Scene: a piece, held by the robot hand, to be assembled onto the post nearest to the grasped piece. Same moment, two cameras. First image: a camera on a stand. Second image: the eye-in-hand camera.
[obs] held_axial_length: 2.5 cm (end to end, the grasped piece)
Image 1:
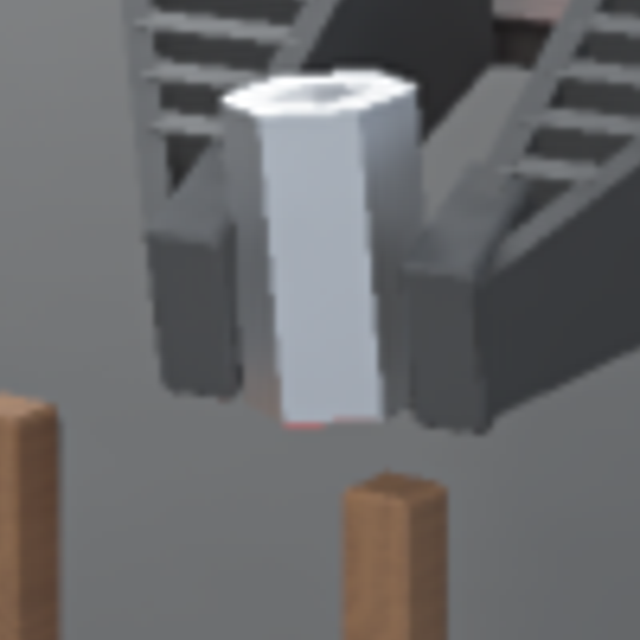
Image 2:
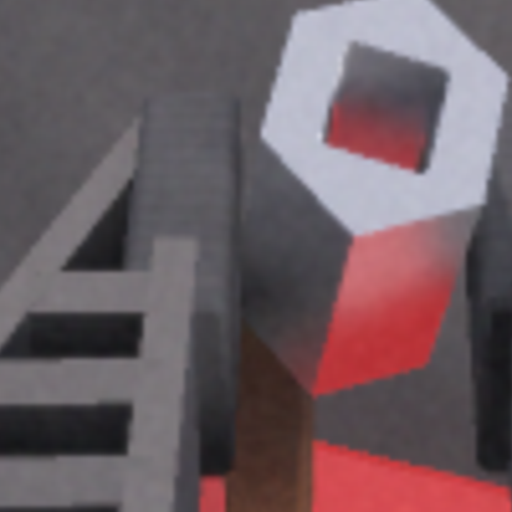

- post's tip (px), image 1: (395, 484)
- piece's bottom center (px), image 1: (342, 402)
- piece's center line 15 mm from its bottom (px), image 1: (327, 221)
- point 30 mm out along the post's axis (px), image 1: (396, 123)
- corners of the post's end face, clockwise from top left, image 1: (349, 487), (385, 470), (440, 482), (404, 499)
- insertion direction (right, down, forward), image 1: [-0.01, 0.97, 0.23]
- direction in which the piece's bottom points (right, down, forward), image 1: [0.07, 0.98, 0.18]
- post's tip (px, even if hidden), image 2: (266, 283)
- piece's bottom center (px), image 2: (342, 276)
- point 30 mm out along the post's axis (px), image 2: (263, 79)
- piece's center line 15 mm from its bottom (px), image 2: (366, 181)
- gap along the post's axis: 5.8 mm
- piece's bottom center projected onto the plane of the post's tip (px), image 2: (340, 311)
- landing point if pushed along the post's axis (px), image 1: (342, 471)
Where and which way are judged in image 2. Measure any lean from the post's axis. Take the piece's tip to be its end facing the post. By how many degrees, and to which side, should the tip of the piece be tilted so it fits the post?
5° to the right
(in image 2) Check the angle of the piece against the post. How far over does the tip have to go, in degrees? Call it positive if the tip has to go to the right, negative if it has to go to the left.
+5°
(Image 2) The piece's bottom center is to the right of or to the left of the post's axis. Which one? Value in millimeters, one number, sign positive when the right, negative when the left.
5.3
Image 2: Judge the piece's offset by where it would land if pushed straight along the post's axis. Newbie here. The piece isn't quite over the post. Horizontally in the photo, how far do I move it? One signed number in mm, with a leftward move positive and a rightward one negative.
+5.3 mm
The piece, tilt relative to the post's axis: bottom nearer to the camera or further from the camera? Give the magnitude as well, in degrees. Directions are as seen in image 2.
1° further
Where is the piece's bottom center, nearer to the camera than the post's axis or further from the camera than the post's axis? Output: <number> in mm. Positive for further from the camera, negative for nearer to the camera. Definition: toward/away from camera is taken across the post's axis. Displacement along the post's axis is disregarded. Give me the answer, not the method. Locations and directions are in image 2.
-1.9
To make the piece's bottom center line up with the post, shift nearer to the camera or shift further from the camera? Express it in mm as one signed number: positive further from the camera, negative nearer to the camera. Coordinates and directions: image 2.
1.9
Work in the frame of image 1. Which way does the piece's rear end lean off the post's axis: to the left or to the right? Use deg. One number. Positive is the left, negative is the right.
5
